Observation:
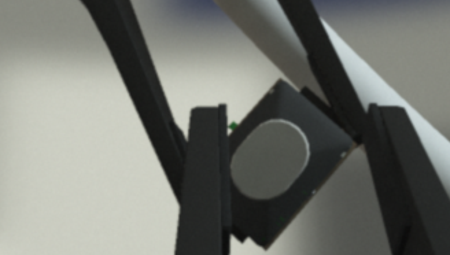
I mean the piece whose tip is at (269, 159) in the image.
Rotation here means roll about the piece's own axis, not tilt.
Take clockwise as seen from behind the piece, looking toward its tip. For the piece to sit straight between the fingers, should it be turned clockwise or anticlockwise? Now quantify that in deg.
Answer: anticlockwise, 22°
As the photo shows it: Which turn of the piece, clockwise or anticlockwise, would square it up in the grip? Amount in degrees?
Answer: clockwise, 22°
